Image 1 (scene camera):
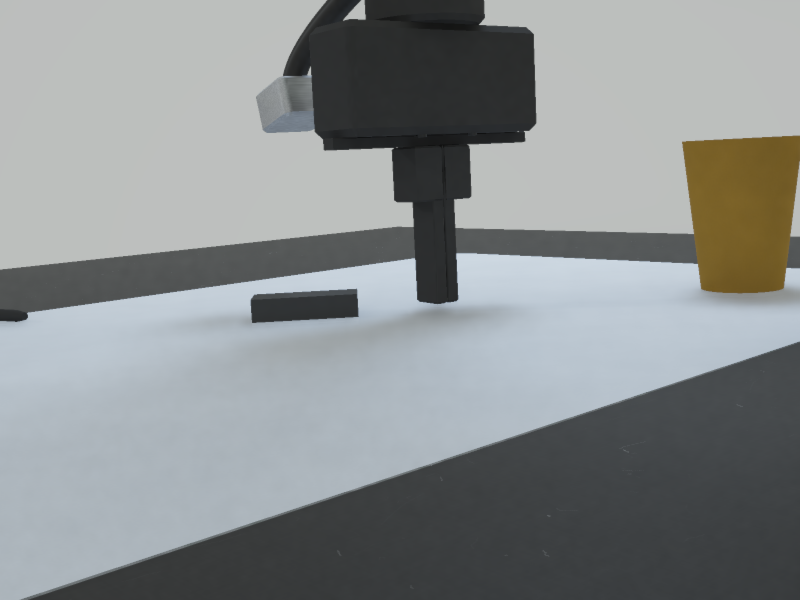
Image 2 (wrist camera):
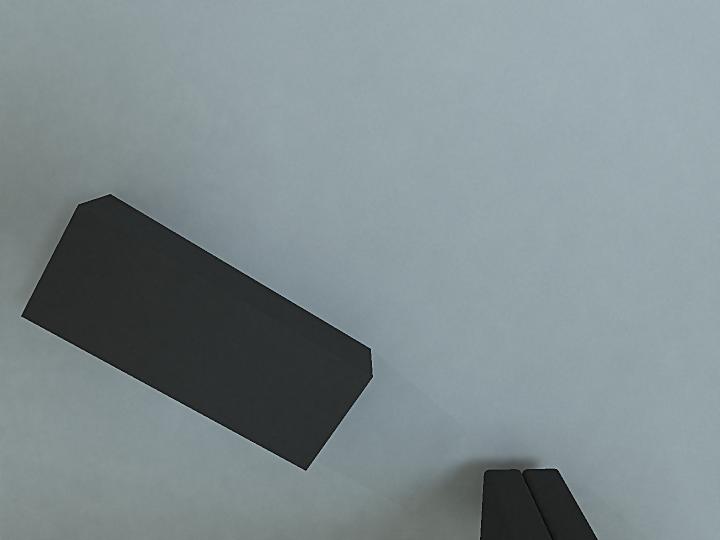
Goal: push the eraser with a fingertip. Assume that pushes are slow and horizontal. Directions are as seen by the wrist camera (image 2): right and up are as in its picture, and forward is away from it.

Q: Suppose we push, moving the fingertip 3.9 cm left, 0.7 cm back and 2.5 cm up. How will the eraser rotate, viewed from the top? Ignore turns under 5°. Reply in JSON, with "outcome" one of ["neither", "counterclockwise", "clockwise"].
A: {"outcome": "neither"}
